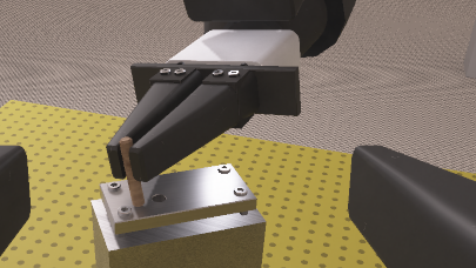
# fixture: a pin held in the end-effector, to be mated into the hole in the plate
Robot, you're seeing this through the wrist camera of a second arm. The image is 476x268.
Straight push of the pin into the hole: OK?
No. Tilt the pin's back end 9° right and 4° closer to the camera, pivoting on its tip. Move the pin 8.3 mm right and 5.3 mm farther from the camera. Then guide it straight in.
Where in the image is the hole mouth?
(158, 198)
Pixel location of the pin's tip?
(139, 204)
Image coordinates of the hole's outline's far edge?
(158, 194)
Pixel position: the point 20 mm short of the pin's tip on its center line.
(130, 161)
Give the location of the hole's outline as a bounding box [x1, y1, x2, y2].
[152, 194, 165, 201]
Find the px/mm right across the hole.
2.4
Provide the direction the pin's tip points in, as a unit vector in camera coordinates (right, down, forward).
[0.14, 0.86, 0.48]
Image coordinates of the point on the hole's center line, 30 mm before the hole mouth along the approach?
(158, 135)
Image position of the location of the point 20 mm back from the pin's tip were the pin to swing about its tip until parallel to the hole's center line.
(137, 163)
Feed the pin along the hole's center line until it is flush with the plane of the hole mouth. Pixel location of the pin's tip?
(139, 205)
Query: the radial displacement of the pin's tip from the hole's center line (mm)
9.8
